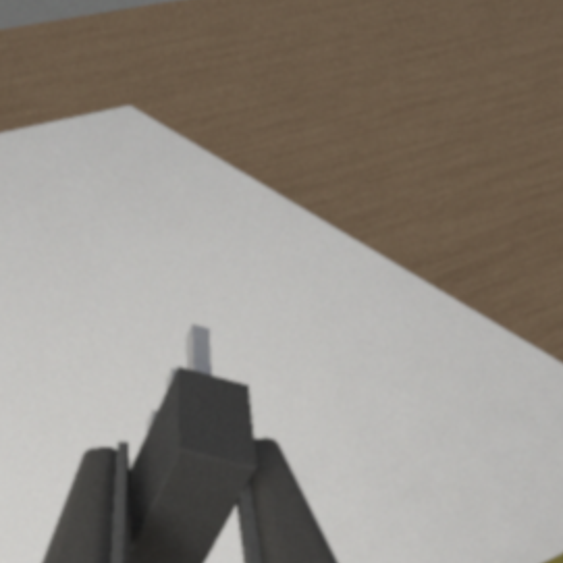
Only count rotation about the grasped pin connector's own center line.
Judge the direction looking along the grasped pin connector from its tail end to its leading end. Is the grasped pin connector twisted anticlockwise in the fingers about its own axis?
no
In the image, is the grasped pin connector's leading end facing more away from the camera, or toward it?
away
